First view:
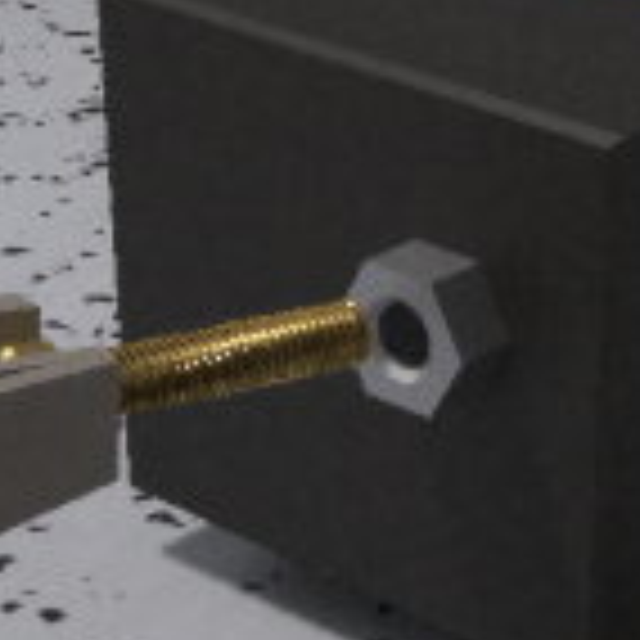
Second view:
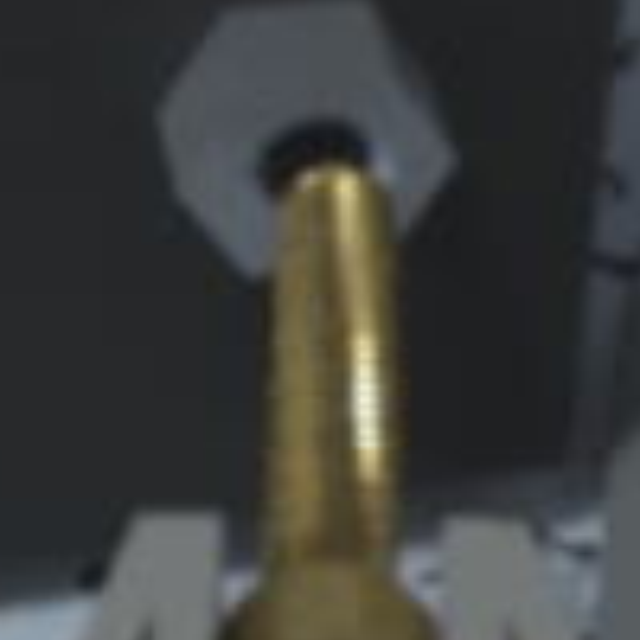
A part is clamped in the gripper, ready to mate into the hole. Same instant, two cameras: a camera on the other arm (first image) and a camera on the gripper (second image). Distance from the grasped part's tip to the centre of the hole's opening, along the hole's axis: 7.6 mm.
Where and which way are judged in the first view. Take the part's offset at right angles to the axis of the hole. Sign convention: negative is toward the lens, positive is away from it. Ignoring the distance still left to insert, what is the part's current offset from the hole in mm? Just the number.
-2.0

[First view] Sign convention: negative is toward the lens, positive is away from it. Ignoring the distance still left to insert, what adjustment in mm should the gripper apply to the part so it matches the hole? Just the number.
2.0

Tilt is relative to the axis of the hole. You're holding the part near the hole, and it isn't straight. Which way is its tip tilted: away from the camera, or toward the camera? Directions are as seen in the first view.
toward

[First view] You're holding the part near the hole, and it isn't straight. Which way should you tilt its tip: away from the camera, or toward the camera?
away

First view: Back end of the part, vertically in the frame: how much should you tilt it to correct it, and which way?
10.3°, down

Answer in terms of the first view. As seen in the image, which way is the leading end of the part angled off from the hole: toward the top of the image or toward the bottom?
bottom

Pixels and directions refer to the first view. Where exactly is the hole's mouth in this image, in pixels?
x=397, y=339

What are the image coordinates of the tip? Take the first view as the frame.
x=354, y=332

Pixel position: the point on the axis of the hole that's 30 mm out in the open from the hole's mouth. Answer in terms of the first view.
x=219, y=421

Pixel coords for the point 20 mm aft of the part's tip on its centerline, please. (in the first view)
x=208, y=362

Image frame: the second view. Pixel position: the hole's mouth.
x=318, y=176

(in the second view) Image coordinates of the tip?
x=340, y=209

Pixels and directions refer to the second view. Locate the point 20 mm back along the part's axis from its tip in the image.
x=335, y=405

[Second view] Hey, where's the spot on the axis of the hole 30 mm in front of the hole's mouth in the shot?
x=411, y=482

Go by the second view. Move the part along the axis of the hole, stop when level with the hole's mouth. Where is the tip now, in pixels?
x=318, y=138

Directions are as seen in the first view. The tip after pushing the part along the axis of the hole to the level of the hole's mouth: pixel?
x=397, y=312

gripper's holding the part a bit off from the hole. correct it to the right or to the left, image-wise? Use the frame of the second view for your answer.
to the left

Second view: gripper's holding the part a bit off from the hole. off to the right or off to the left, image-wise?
to the right
